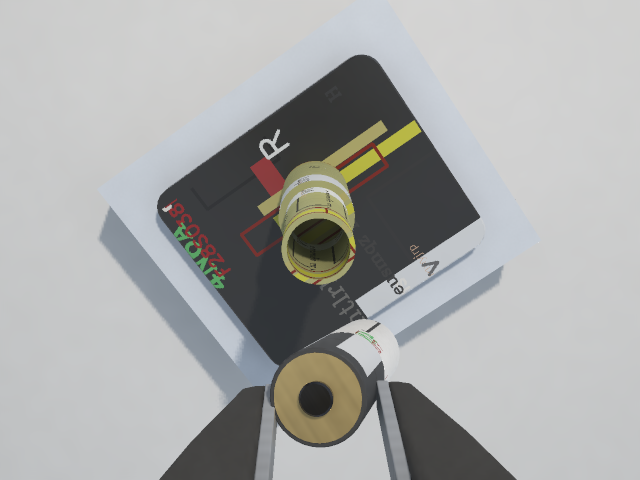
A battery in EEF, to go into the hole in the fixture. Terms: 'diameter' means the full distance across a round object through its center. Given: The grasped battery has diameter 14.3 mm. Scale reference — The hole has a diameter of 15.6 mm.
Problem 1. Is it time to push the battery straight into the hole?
Not yet. Tilt the battery's back end 10° right and 18° away from the camera, pivoting on its leading end. Shift the battery 7.4 mm left and 15.6 mm toward the camera. Then guide it straight in.
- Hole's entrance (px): (318, 249)
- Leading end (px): (365, 353)
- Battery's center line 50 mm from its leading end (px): (317, 397)
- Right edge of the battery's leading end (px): (399, 349)
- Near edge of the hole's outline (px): (314, 218)
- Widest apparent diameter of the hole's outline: 64 px
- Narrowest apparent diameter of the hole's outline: 61 px
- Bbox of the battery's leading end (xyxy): [332, 319, 399, 387]
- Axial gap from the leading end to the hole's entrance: 29.6 mm
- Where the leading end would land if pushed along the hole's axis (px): (356, 304)
